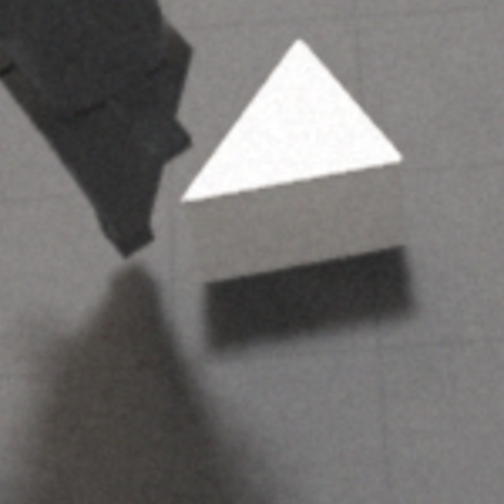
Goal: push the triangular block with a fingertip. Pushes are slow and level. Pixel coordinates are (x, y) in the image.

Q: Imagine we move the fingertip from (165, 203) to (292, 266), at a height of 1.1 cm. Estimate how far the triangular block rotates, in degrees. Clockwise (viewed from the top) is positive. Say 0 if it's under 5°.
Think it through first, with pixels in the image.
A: In the image, it goes mostly right.
The center of mass is at (300, 176). Projected to the push's height, it's at (303, 197).
The push's line passes below the center of mass.
Pushing right, below the center of mass, turns it counterclockwise.
Answer: -57
